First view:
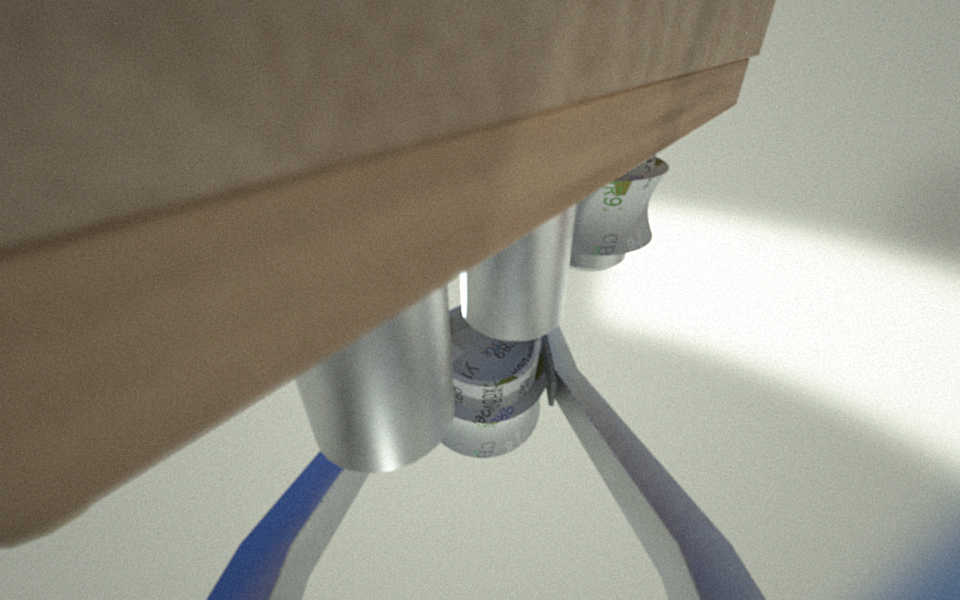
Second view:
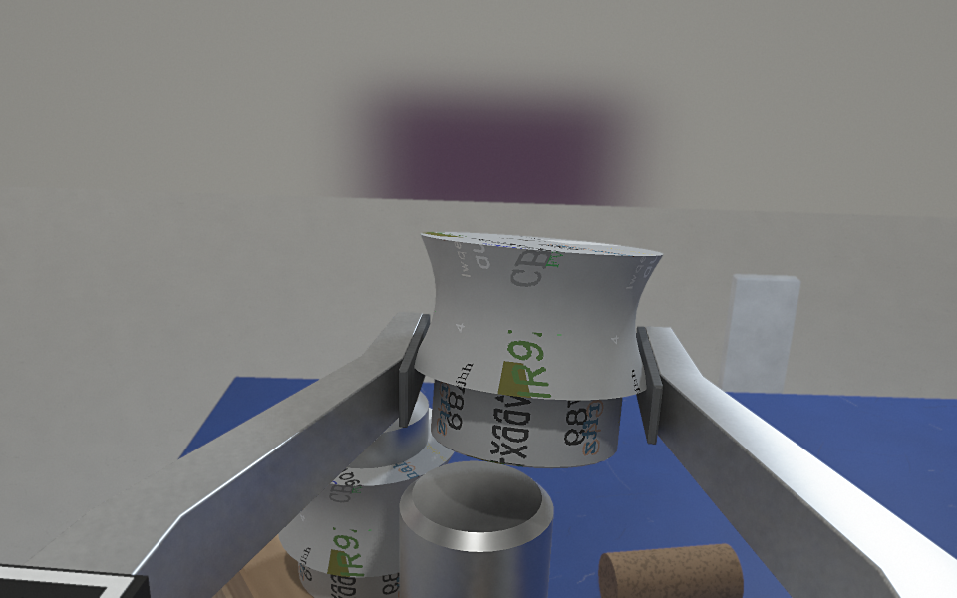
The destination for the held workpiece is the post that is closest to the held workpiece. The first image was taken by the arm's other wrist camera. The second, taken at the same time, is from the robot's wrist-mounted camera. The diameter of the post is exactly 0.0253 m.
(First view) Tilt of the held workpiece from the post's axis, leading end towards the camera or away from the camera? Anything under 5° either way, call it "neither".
Towards
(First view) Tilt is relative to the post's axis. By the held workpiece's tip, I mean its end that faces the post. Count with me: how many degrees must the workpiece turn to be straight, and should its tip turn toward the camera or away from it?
12 degrees, away from the camera.
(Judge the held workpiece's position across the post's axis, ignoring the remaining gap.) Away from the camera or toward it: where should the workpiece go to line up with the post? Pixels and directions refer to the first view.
Toward it
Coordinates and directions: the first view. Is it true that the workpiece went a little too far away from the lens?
Yes
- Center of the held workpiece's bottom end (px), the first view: (484, 339)
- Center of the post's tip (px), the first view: (512, 315)
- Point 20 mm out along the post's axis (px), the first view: (509, 373)
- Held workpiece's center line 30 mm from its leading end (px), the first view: (482, 399)
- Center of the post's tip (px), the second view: (477, 494)
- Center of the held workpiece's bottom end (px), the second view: (523, 437)
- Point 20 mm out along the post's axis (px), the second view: (481, 382)
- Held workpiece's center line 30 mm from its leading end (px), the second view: (539, 252)
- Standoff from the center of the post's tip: 9.5 mm
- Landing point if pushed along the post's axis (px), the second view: (520, 489)
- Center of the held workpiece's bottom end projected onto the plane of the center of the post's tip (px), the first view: (484, 310)
